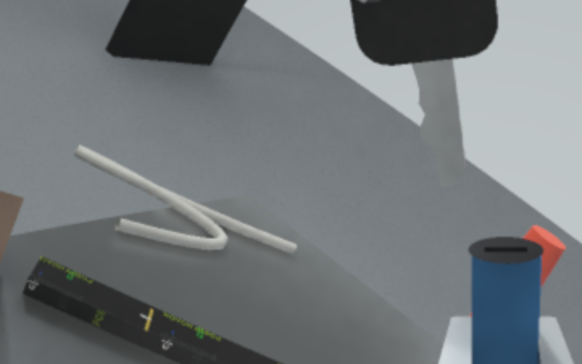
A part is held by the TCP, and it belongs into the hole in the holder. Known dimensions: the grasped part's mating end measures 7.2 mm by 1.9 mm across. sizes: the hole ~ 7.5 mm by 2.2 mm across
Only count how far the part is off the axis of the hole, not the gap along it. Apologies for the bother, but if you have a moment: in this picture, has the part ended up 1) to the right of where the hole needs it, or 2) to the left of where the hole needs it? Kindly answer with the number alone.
2

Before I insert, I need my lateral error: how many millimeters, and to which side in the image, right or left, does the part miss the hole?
10.3 mm, left

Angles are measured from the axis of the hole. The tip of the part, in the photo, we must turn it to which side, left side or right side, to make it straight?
left

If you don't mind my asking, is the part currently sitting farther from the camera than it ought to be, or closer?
farther
